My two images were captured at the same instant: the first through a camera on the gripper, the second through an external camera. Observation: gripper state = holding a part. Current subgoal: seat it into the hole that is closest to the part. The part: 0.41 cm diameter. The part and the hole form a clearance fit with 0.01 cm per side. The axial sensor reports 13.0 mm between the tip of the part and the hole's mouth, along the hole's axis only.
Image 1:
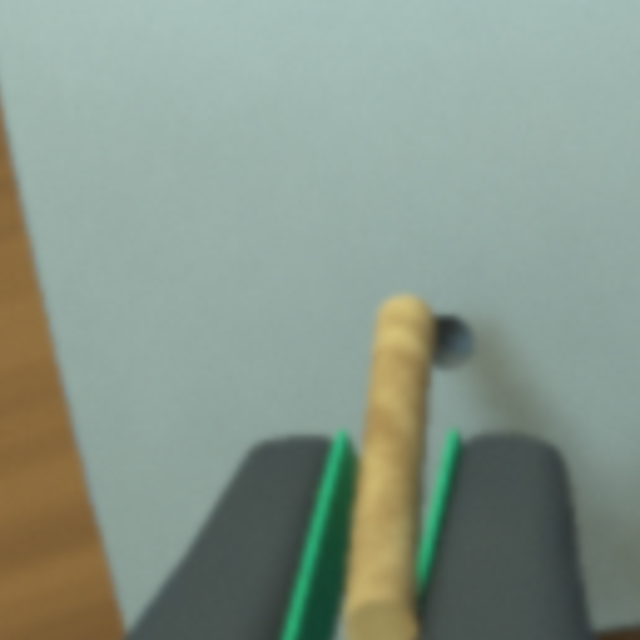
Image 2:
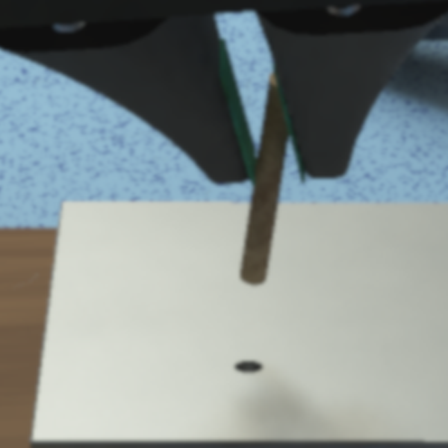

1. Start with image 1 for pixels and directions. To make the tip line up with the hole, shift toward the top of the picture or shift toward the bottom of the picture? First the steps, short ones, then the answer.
Tip at (405, 322), hole at (446, 342)
Gap along the axis ≈ 13.0 mm
Pushed straight in, it lands at (442, 285)
Its miss has a component of 57.1 px toward the top of the picture
Scale that way ≈ 13.24 px/mm
Offset = 57.1 / 13.24 = 4.3 mm
Answer: Down

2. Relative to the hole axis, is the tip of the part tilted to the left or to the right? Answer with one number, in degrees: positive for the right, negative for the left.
-8

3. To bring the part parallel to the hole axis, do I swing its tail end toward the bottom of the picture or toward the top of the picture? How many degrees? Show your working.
Tip at (405, 322)
30 mm back along its center line: (384, 562)
If it were straight, that would be at (296, 433)
The difference has a component of 138.9 px toward the bottom of the picture
At about 16.83 px/mm, that's 138.9 / 16.83 = 8.3 mm
Its tail end leans asin(8.3 / 30) = 16° that way, so its tip points toward the top of the picture
Answer: 16° up
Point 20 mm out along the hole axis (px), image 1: (388, 408)
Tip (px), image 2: (253, 276)
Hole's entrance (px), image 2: (248, 366)
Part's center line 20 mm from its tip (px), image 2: (269, 172)
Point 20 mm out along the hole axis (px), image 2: (249, 244)
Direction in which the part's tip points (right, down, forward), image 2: [-0.12, 0.73, 0.67]
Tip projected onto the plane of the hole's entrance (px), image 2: (252, 354)

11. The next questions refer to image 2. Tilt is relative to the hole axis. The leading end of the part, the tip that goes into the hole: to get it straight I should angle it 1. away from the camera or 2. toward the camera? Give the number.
2

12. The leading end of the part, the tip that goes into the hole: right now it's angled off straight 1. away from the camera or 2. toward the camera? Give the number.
1
